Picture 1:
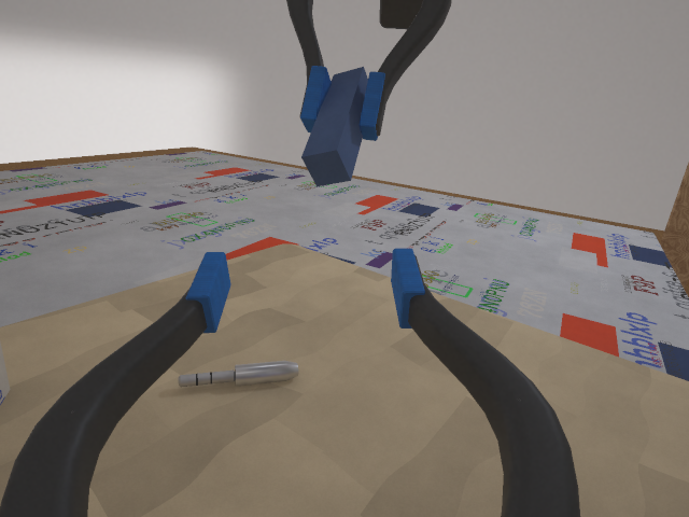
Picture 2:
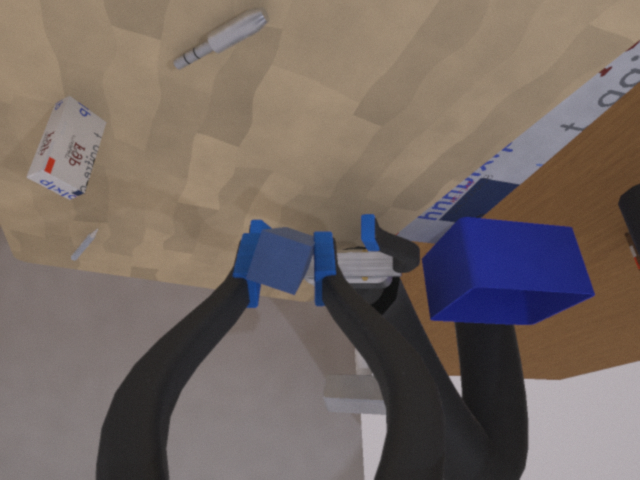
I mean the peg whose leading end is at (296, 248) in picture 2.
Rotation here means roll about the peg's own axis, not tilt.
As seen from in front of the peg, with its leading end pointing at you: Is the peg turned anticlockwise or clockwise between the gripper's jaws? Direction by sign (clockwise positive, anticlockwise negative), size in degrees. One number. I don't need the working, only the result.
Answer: -20

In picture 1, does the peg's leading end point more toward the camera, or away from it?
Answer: Toward

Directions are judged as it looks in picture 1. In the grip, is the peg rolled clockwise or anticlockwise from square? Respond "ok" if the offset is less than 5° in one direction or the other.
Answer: Anticlockwise

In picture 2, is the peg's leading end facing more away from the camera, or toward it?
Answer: Away
